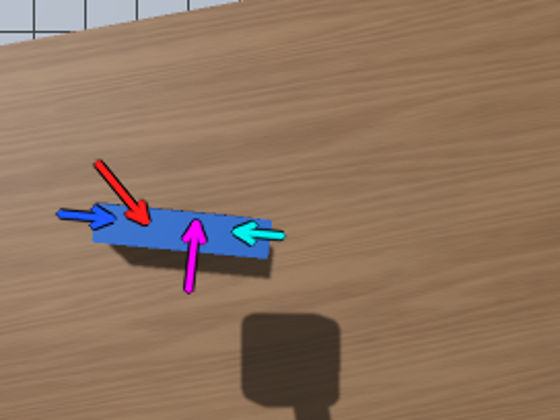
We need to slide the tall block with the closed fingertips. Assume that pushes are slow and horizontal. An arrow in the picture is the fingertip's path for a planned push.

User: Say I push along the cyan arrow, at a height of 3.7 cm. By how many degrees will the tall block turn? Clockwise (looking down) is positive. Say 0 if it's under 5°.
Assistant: 0

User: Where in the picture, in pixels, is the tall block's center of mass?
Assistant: (170, 226)

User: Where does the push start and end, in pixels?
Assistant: From (281, 235) to (236, 231)
